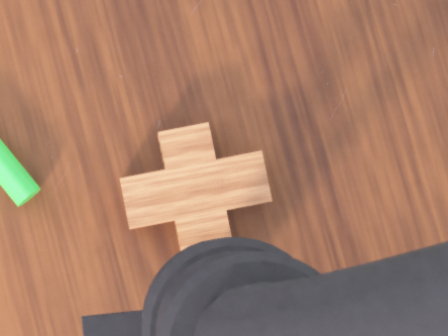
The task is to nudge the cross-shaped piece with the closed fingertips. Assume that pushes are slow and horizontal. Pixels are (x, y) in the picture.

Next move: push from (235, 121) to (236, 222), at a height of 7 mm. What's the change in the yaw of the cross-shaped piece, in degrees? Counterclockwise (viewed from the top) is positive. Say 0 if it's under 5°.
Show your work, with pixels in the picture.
In the picture, it goes mostly down.
The center of mass is at (195, 190).
The push's line passes right of the center of mass.
Pushing down, right of the center of mass, turns it clockwise.
Answer: -46
